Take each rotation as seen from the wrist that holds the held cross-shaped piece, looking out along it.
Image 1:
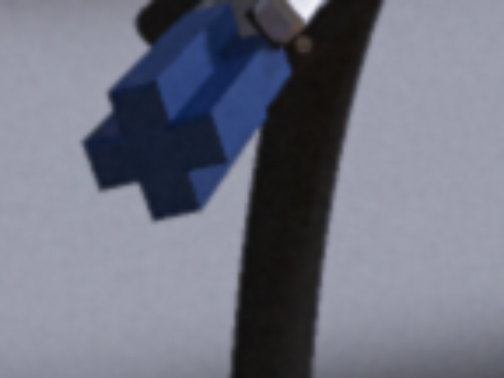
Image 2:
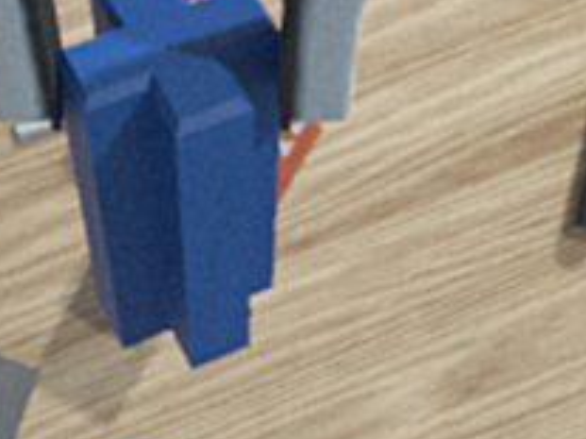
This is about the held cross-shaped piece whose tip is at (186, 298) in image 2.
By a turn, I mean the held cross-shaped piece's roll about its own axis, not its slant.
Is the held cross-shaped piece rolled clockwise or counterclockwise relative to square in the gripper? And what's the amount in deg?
Counterclockwise, 26 deg
